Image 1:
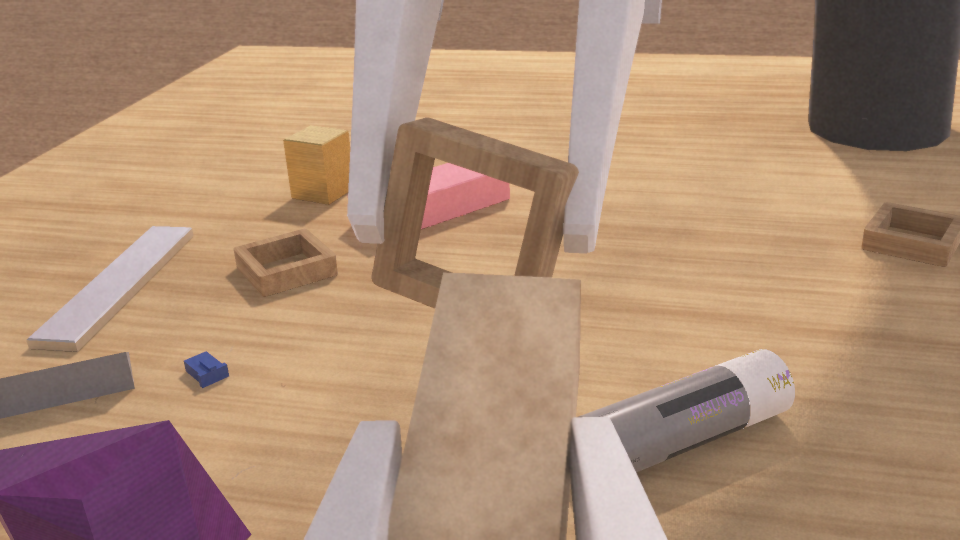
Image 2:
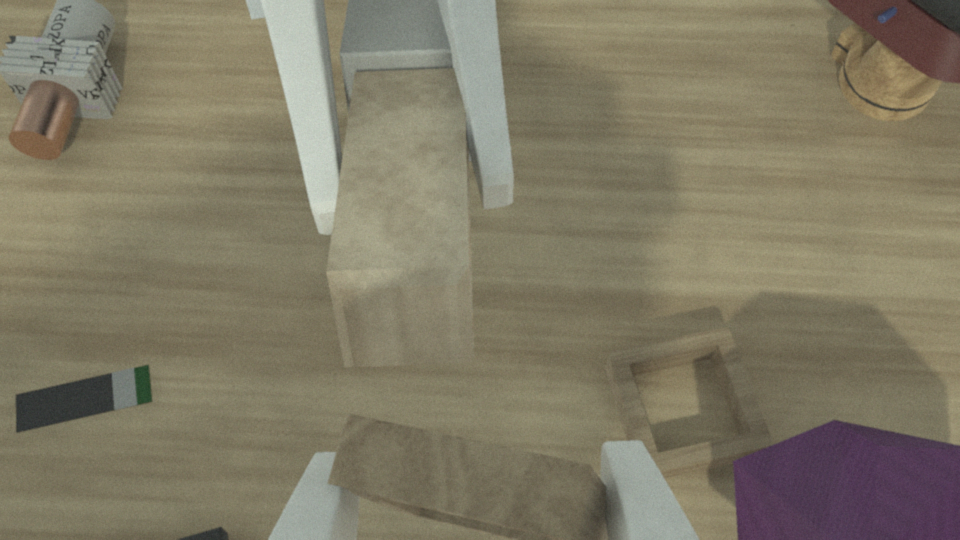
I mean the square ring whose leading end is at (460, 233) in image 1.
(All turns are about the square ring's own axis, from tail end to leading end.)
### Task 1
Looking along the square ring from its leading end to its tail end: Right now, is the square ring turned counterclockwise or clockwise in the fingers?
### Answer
Clockwise
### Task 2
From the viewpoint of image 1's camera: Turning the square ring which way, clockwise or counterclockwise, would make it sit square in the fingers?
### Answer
Counterclockwise
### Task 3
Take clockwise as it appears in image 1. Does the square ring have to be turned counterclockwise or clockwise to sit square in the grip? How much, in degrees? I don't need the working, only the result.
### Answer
13° counterclockwise
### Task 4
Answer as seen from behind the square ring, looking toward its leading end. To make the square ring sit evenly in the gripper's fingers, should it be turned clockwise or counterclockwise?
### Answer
Clockwise
